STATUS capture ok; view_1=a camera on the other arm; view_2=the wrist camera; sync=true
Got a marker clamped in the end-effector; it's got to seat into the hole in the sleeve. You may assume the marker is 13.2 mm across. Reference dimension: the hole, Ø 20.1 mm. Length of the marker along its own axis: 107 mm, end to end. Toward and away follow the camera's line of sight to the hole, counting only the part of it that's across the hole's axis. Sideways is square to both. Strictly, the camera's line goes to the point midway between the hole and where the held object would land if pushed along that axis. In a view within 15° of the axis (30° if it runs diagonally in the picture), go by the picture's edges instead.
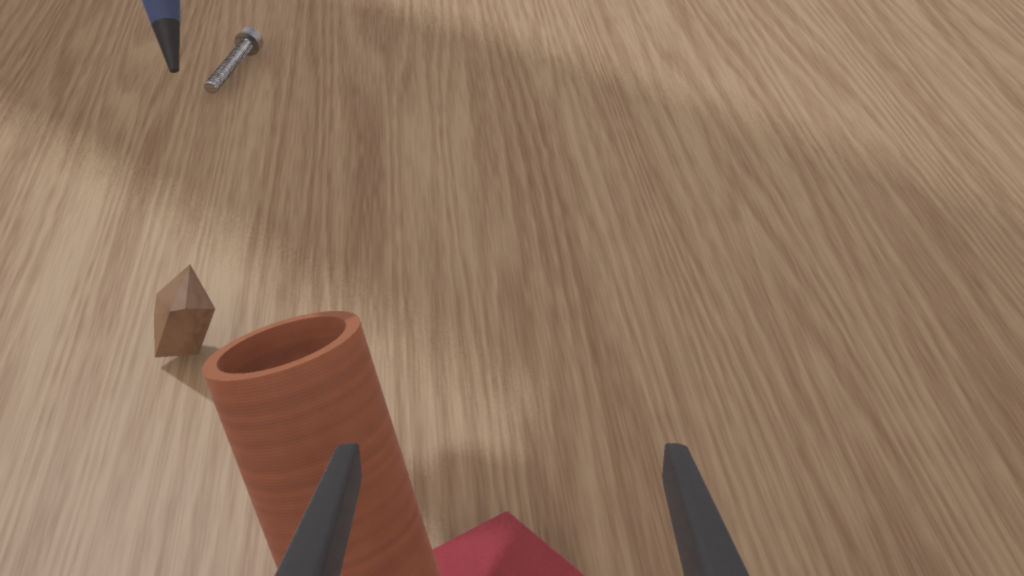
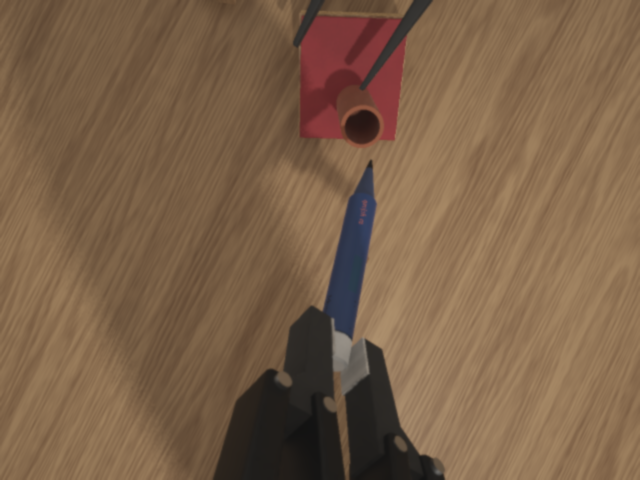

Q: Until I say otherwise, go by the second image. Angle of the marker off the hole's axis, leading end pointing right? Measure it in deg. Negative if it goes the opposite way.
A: 20
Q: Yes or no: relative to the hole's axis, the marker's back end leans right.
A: no
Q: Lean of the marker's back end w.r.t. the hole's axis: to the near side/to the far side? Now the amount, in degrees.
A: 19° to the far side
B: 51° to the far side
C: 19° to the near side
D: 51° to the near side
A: A
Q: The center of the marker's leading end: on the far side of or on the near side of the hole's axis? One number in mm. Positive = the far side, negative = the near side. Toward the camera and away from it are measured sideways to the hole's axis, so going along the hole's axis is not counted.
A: 5.0
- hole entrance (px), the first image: (282, 343)
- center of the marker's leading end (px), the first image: (174, 70)
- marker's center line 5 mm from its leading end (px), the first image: (168, 38)
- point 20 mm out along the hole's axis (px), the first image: (239, 219)
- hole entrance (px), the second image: (362, 127)
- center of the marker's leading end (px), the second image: (371, 160)
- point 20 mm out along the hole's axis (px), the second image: (365, 137)
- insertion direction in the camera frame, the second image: [0.00, -0.47, 0.88]
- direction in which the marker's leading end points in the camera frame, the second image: [0.21, -0.77, 0.60]
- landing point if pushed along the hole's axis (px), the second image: (363, 135)
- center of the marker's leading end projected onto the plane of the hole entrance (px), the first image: (268, 338)
